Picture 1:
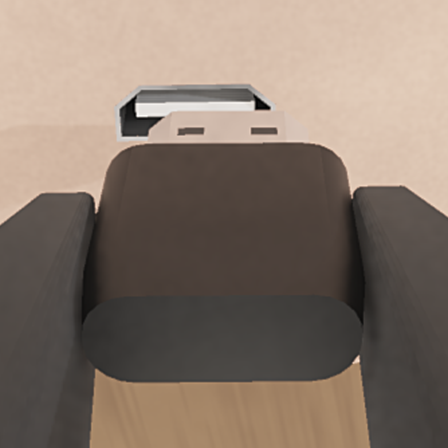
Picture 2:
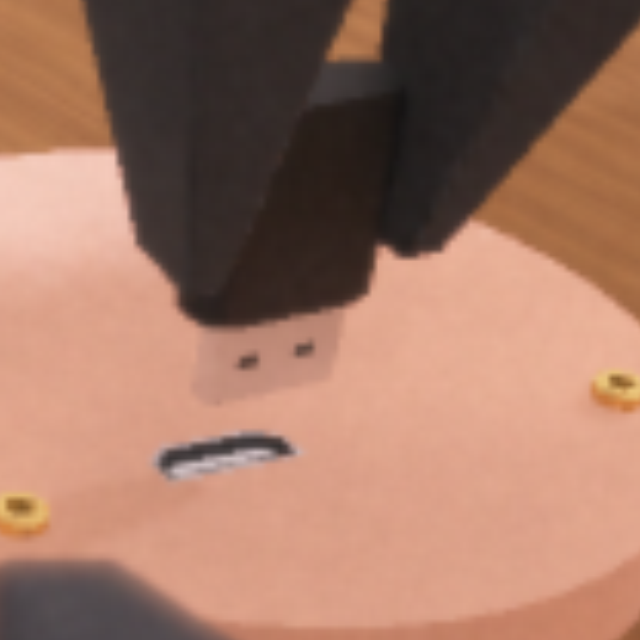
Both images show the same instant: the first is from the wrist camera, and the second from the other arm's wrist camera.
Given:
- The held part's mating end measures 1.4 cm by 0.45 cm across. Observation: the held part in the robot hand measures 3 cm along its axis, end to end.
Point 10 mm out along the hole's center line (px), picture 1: [193, 161]
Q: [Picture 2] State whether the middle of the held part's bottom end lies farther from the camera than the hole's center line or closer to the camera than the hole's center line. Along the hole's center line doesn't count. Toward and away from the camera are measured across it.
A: Farther
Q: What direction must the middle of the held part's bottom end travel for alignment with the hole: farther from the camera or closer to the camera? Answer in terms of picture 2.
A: Closer
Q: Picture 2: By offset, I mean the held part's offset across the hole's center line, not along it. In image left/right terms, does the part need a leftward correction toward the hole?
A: Yes
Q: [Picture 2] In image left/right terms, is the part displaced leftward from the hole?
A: No
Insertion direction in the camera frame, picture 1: [-0.05, -0.55, 0.83]
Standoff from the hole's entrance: 7 mm
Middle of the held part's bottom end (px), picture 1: [228, 132]
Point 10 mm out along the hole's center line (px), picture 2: [240, 361]
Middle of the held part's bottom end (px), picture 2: [255, 383]
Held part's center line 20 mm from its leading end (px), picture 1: [225, 255]
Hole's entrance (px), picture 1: [195, 112]
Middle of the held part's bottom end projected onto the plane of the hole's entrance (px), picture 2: [243, 443]
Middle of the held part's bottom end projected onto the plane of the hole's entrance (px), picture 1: [227, 102]
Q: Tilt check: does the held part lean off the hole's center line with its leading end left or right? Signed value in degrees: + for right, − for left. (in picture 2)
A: 1
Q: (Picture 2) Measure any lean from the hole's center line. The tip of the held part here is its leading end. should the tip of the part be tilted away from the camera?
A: no
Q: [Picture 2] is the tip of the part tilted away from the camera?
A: yes
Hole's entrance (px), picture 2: [221, 453]
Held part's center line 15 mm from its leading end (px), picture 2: [282, 241]
